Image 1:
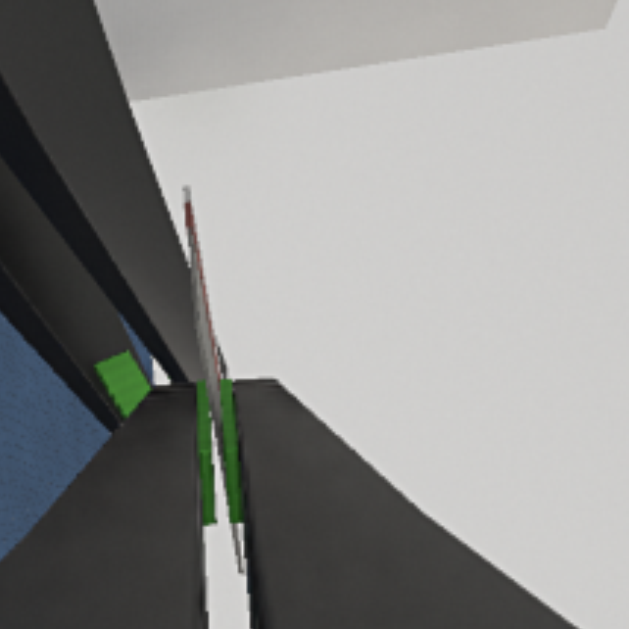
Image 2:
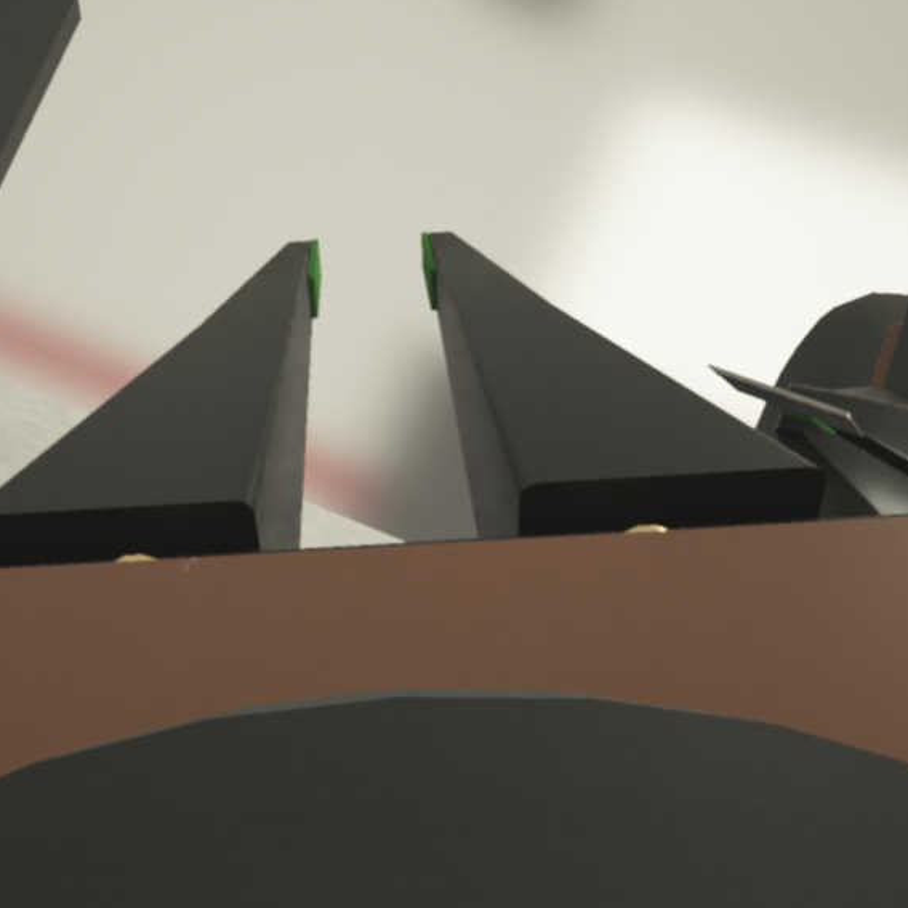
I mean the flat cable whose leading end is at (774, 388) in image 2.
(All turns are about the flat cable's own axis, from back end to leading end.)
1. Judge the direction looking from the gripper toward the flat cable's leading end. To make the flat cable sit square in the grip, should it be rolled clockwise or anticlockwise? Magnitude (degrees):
clockwise, 5°
